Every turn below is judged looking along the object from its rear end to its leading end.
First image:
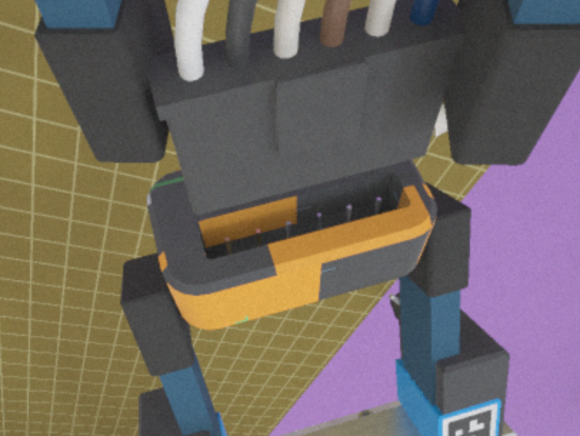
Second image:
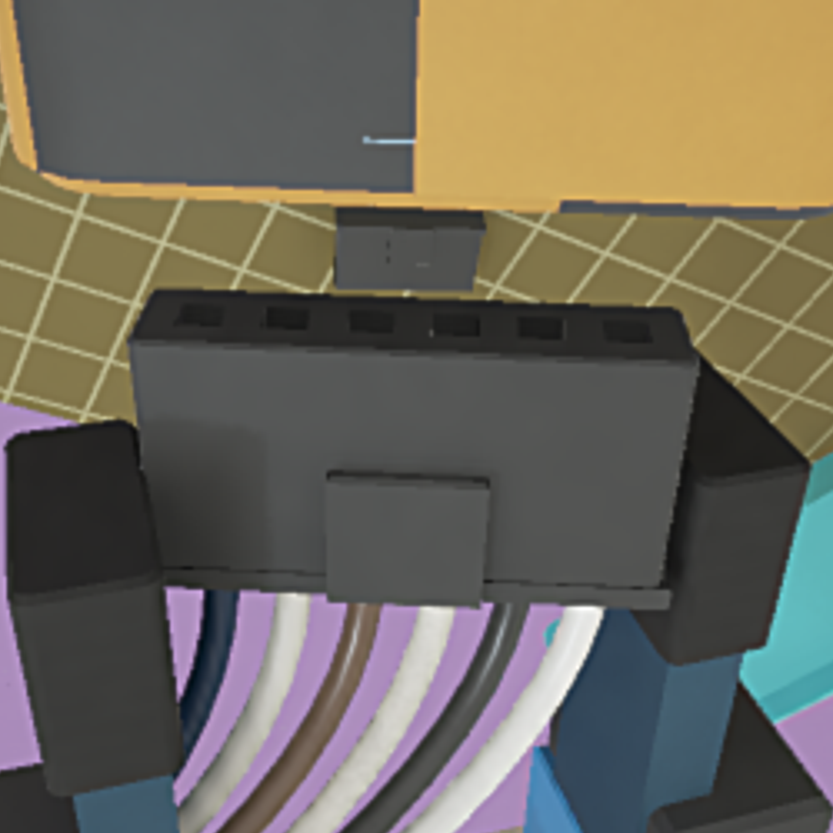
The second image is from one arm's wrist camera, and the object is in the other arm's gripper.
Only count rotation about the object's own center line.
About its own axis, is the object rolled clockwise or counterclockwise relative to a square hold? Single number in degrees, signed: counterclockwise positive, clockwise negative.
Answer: 19
